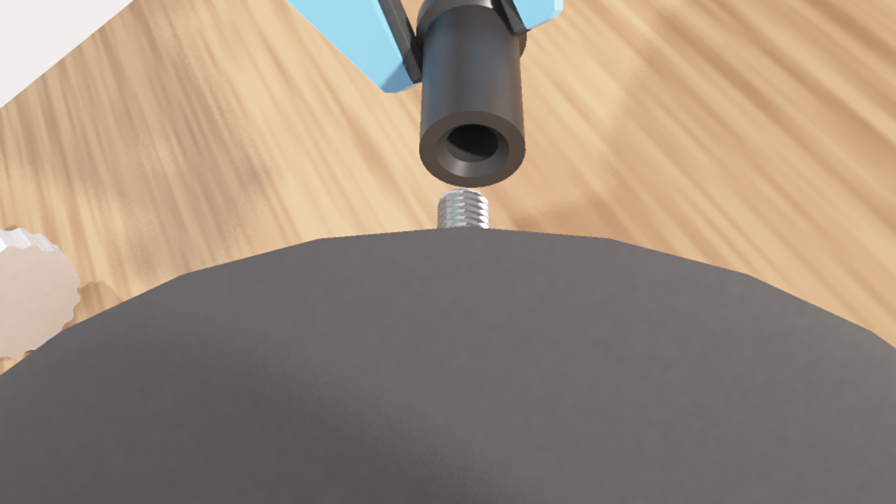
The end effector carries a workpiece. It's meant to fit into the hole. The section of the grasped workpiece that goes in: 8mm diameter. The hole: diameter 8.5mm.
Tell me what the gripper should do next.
Move the workpiece 1 mm right and 1 mm towards the camera. Then push it straight in.
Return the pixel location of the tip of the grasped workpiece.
[463, 204]
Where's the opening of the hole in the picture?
[472, 151]
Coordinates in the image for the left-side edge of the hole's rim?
[445, 151]
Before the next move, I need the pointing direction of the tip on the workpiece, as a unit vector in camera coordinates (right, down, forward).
[0.01, -0.77, 0.63]
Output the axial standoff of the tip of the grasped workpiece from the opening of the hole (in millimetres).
11 mm
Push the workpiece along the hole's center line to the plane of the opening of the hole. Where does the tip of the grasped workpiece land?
[463, 154]
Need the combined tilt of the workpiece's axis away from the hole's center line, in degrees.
0°
